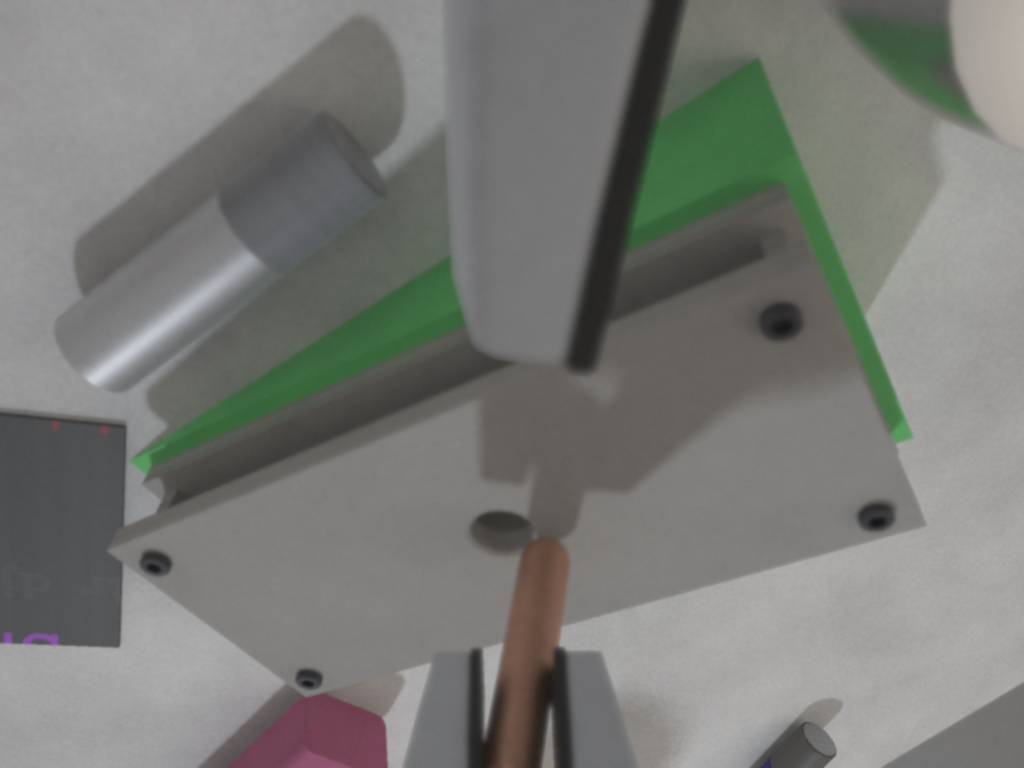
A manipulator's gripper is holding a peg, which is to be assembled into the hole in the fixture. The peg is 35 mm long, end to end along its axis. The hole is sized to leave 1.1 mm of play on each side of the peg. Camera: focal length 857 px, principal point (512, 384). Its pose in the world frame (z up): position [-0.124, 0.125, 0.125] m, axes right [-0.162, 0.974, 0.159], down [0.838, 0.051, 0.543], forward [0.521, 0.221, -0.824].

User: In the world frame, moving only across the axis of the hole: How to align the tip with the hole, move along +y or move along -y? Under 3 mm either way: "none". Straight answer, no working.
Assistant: -y
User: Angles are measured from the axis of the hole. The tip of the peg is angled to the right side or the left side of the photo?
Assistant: It is angled to the right side.
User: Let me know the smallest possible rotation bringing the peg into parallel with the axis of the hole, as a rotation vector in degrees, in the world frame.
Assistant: [-6, -1, 1]
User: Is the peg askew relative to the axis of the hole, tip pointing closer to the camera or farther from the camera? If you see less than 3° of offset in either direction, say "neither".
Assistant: neither
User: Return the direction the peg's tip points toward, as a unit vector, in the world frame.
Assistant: [-0.18, 0.29, -0.94]
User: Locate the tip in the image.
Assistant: (548, 542)
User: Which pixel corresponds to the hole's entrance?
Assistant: (501, 534)
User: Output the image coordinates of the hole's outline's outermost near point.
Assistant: (502, 513)
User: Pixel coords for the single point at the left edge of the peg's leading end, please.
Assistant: (537, 541)
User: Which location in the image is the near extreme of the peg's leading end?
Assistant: (548, 535)
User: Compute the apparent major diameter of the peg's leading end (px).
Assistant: 23 px
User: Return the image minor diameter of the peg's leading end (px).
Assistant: 14 px
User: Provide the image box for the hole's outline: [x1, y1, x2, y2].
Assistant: [469, 513, 533, 554]
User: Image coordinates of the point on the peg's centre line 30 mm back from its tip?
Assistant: (514, 742)
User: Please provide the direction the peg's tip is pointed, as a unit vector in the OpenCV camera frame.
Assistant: [0.16, -0.65, 0.74]
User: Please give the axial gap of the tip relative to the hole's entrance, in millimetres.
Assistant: 1.2 mm
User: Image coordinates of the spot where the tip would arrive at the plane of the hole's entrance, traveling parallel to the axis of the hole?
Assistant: (548, 536)
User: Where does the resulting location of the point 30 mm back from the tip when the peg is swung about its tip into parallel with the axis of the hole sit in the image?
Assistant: (539, 745)
